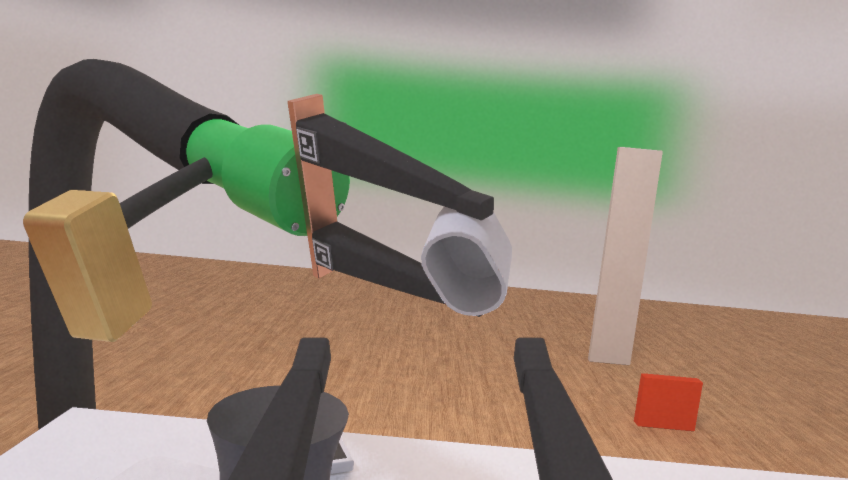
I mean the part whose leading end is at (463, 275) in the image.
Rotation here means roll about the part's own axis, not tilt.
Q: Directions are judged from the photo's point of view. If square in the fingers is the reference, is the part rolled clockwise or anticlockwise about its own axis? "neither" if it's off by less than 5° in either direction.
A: Anticlockwise

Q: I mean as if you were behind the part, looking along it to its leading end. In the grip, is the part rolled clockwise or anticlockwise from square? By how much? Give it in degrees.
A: Clockwise, 29°

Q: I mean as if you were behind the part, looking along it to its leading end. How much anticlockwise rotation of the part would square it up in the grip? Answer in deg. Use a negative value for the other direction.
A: 29

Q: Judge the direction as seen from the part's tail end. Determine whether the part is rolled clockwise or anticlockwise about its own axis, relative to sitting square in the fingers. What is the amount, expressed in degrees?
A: Clockwise, 29°
